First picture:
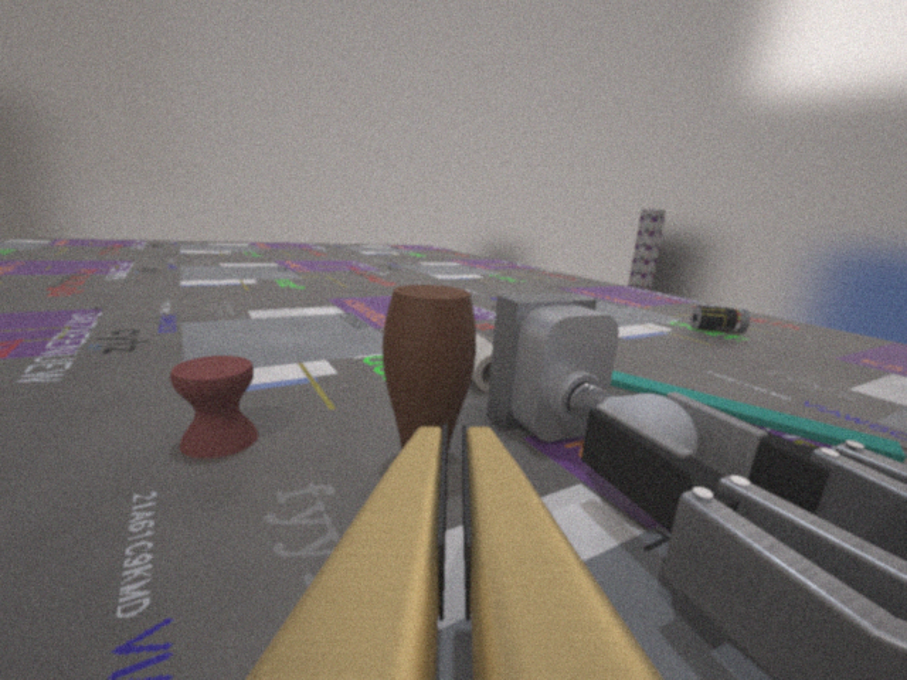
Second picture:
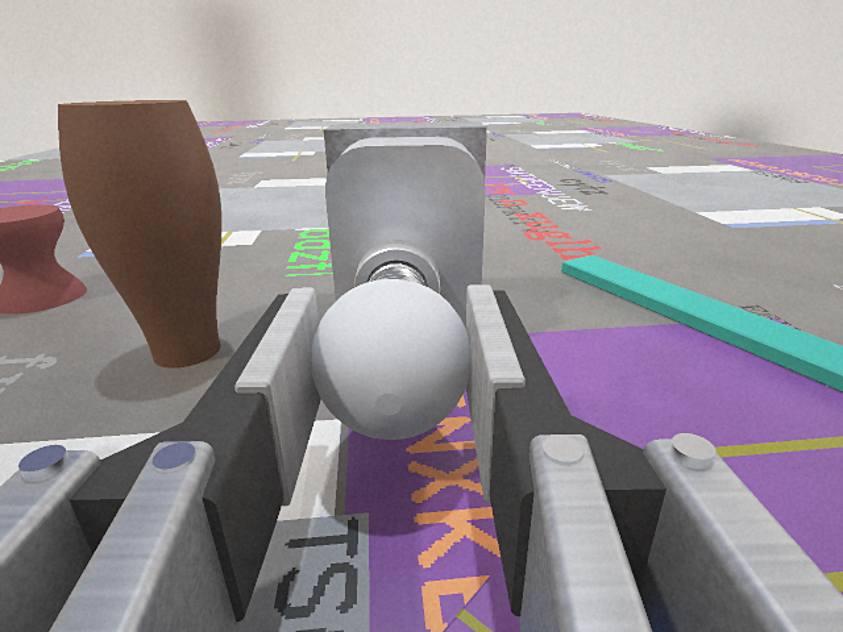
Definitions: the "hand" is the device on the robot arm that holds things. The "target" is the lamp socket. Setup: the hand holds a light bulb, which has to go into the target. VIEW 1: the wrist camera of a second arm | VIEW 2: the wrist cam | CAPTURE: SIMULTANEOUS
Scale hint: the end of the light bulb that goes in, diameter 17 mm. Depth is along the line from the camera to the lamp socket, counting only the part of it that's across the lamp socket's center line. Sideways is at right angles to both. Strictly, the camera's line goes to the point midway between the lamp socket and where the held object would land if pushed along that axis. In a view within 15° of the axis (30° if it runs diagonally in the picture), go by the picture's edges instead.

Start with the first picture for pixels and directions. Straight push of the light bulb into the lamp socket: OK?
Yes. It's lined up and straight, so guide it straight in.
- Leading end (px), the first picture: (583, 399)
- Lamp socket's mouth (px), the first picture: (581, 399)
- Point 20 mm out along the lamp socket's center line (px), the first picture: (612, 417)
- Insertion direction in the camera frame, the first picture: [-0.43, -0.29, 0.86]
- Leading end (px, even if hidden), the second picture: (396, 290)
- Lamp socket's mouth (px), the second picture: (396, 289)
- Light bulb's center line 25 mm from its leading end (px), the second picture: (393, 331)
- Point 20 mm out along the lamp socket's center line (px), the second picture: (394, 320)
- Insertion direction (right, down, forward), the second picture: [-0.01, -0.43, 0.90]
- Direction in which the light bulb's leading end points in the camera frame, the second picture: [-0.02, -0.43, 0.90]
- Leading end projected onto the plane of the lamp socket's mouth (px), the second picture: (396, 289)
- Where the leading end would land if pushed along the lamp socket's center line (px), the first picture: (581, 398)
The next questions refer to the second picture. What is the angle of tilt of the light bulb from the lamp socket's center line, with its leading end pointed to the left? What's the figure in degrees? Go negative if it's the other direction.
0.4
